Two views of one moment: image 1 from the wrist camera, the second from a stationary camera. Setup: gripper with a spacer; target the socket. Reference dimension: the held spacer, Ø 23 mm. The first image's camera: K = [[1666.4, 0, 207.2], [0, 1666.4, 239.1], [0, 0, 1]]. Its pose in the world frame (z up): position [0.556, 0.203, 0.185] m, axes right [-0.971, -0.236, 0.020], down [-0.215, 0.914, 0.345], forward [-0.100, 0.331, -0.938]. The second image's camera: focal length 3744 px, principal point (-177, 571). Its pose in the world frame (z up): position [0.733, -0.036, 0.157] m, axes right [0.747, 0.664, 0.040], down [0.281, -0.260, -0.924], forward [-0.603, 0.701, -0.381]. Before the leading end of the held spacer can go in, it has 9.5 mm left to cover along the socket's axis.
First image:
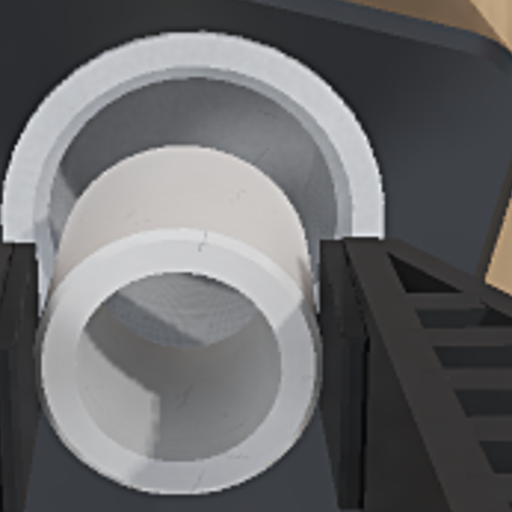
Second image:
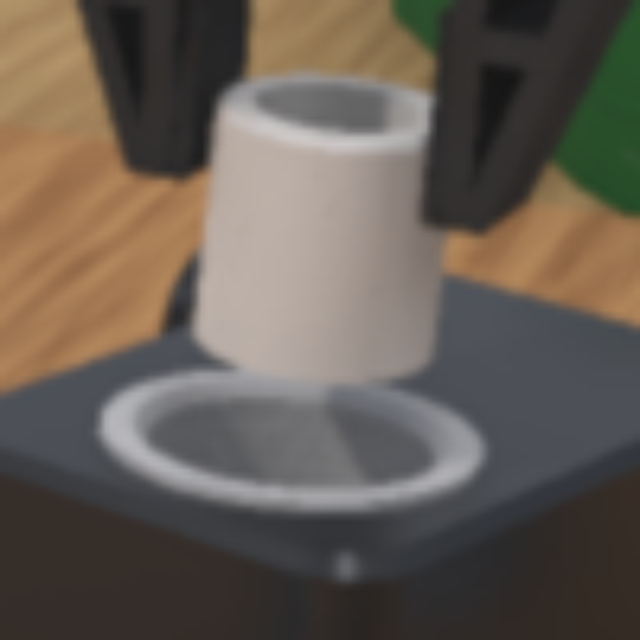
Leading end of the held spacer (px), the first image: (183, 265)
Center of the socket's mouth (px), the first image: (193, 222)
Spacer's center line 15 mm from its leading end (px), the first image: (180, 327)
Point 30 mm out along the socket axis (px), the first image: (197, 347)
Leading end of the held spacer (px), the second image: (312, 340)
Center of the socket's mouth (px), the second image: (291, 432)
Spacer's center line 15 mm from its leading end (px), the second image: (329, 193)
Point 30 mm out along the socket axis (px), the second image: (318, 136)
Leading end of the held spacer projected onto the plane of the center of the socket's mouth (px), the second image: (304, 431)
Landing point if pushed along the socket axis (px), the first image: (183, 230)
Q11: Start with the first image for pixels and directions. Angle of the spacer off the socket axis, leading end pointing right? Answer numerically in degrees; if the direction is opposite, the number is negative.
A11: 1
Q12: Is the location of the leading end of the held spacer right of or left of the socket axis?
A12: Left
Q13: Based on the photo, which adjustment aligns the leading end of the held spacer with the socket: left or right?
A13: Right
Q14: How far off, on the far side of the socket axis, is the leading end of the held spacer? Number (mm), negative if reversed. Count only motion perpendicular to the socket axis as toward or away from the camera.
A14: 0.9
